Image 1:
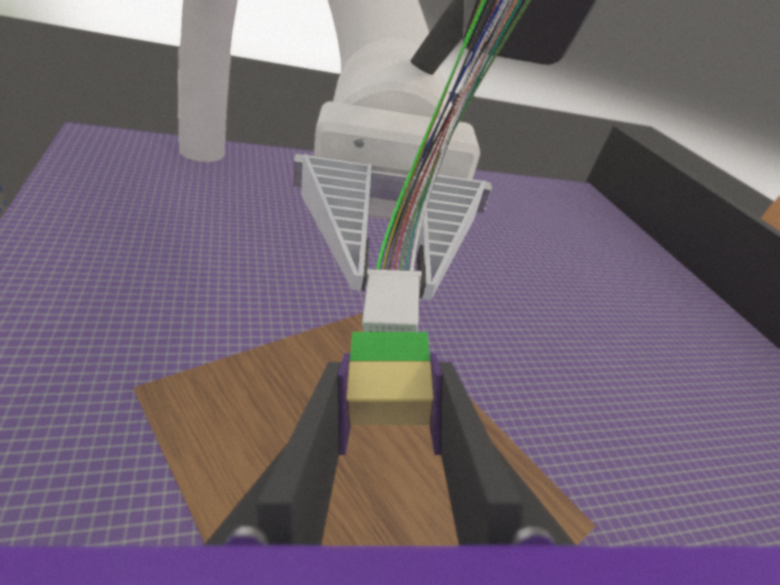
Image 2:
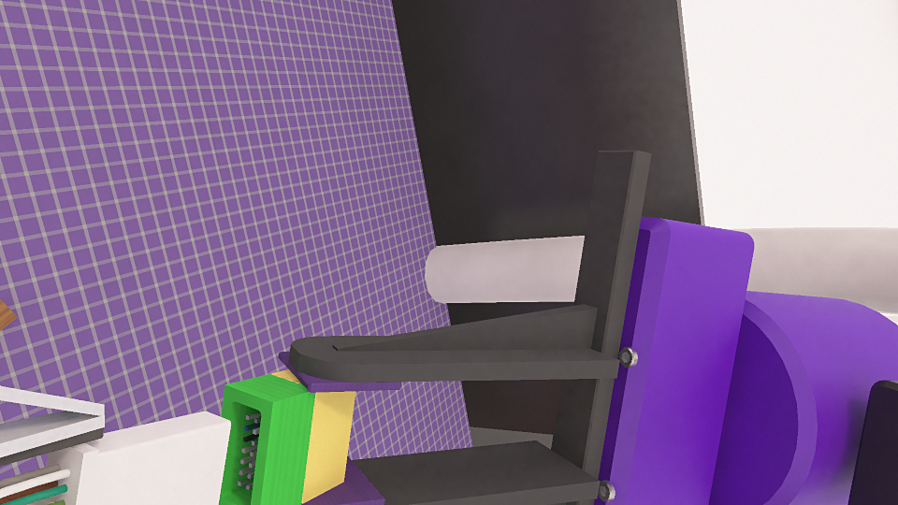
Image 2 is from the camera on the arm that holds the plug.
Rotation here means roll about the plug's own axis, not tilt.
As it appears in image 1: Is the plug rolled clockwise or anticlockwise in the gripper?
anticlockwise
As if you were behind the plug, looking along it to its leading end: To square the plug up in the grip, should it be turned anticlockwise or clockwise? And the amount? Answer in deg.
9° anticlockwise
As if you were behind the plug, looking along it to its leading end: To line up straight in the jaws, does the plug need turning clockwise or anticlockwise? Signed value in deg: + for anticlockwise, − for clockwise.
9
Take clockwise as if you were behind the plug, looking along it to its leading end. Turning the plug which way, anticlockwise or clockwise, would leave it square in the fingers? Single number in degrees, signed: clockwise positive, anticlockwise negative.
-9
